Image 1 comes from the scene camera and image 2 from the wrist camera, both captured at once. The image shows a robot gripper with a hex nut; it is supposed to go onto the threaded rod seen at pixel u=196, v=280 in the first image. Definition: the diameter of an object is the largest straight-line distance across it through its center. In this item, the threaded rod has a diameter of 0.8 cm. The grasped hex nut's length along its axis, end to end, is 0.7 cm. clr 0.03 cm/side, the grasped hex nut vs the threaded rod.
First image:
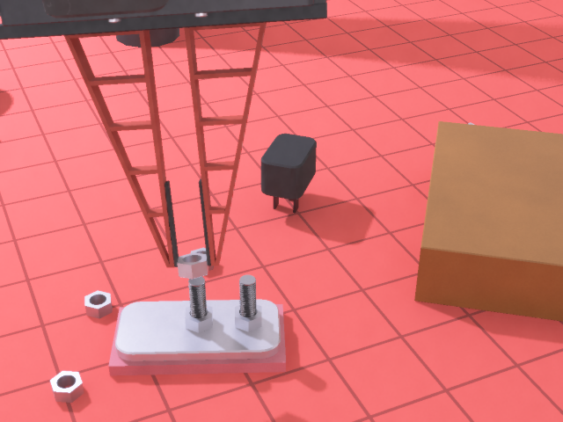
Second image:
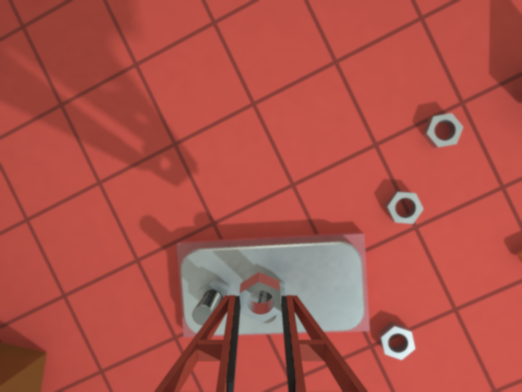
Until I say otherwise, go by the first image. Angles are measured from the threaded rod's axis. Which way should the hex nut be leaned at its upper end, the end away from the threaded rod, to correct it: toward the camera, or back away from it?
Toward the camera

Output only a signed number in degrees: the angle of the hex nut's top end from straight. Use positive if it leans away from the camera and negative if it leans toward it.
15

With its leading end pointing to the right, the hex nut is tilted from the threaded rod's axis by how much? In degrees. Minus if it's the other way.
3

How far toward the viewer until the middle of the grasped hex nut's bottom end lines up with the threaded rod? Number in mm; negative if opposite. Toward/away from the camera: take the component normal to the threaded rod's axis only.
-11.6

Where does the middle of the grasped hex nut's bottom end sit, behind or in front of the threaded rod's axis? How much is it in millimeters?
In front, 11.6 mm

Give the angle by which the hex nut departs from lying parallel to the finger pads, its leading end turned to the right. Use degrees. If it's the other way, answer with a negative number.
0
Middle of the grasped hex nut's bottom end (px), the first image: [194, 272]
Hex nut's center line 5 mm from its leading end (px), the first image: [192, 262]
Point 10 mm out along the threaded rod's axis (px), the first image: [195, 263]
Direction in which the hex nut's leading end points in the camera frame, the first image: [0.07, 0.94, 0.33]
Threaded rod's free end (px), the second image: [266, 313]
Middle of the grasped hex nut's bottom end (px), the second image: [260, 291]
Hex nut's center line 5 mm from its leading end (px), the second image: [260, 299]
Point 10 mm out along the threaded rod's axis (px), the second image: [263, 322]
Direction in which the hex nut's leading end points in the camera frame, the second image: [0.00, -0.30, 0.96]
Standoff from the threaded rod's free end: 13.5 mm
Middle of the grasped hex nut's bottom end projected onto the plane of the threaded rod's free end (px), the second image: [263, 281]
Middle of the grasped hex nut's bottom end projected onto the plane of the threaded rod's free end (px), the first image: [195, 296]

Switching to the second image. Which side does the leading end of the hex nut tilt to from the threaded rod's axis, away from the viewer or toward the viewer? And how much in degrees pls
Toward, 13°

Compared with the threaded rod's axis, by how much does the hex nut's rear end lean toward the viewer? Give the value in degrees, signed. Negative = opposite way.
-13

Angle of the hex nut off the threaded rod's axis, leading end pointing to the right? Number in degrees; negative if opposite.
-8

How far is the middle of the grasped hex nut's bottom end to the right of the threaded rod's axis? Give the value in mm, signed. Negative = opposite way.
-3.7
